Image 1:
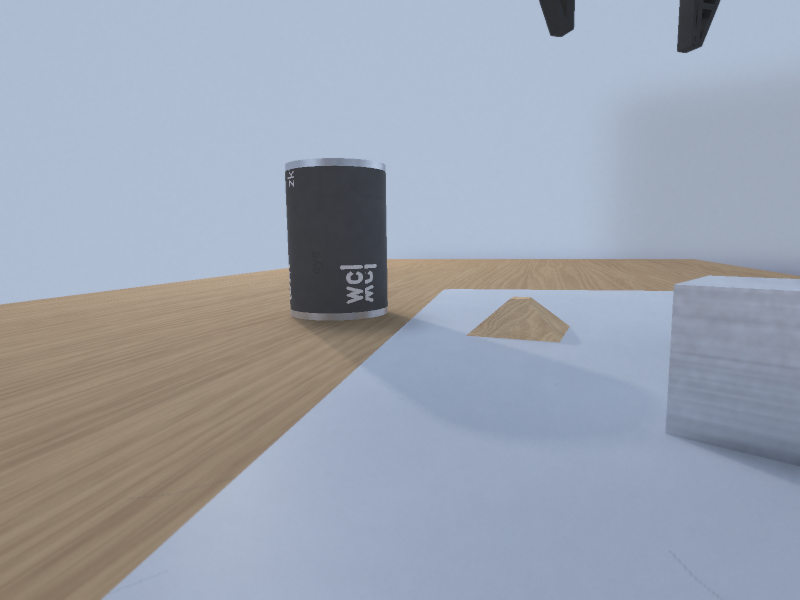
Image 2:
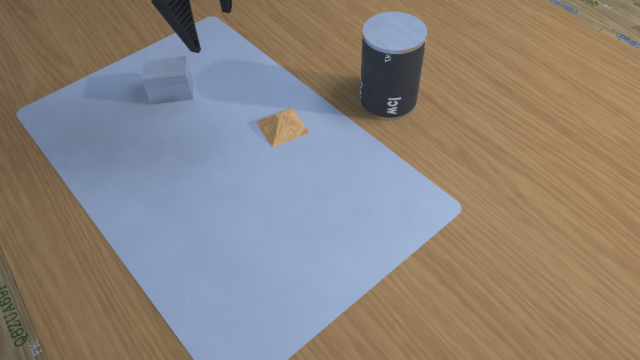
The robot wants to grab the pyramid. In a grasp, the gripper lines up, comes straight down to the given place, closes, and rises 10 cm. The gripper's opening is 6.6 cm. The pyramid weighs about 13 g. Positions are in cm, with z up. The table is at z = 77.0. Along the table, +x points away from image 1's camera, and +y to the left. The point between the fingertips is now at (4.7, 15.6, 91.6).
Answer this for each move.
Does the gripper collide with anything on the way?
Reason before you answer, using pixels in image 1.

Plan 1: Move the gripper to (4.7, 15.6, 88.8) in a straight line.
Path of the gripper's tip: (628, 41) to (625, 102)
Height above the table: 14.6 cm to 11.8 cm
Nothing is in the way.
Answer: No
